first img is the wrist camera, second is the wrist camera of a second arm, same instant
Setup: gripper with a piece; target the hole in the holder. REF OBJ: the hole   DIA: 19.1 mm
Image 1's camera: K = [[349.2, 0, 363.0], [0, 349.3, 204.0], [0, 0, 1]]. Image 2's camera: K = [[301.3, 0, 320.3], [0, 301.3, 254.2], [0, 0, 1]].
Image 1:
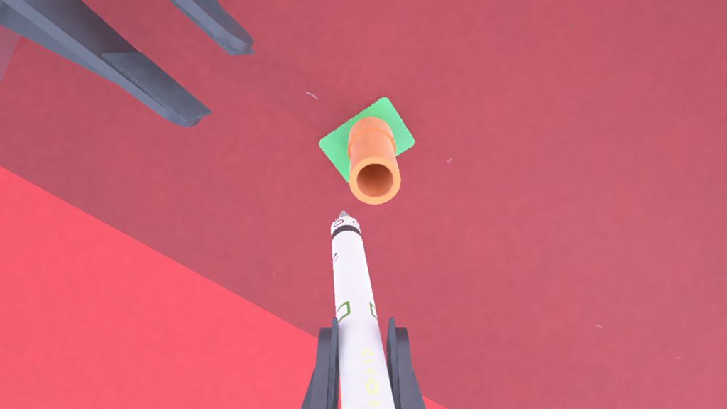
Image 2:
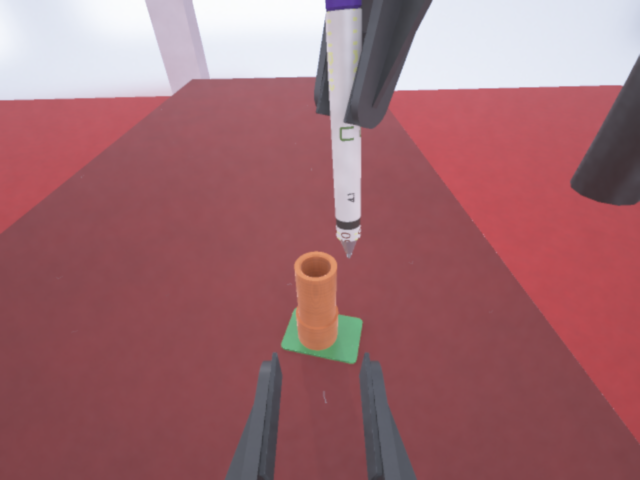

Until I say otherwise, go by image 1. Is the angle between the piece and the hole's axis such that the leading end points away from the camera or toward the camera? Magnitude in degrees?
0 degrees
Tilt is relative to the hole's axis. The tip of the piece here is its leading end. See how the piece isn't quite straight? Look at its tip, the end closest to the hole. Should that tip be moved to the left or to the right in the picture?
Right
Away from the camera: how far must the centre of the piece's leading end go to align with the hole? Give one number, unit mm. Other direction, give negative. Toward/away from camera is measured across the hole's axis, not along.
-12
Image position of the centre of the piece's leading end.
[343, 211]
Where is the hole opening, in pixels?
[374, 181]
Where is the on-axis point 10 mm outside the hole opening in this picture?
[375, 190]
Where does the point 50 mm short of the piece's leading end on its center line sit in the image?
[351, 276]
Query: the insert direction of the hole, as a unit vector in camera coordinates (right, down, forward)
[-0.01, -0.47, 0.88]
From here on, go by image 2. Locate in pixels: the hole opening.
[315, 265]
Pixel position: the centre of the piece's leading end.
[349, 257]
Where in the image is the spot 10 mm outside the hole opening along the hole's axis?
[315, 253]
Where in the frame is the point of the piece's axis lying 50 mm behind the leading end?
[347, 176]
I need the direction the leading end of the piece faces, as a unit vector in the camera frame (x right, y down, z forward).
[0.07, 0.80, 0.60]
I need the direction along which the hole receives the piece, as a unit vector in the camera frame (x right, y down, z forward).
[0.01, 0.75, 0.66]
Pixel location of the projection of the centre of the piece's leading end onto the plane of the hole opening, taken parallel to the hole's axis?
[348, 269]
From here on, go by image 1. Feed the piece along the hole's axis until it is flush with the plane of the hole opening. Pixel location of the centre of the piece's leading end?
[343, 202]
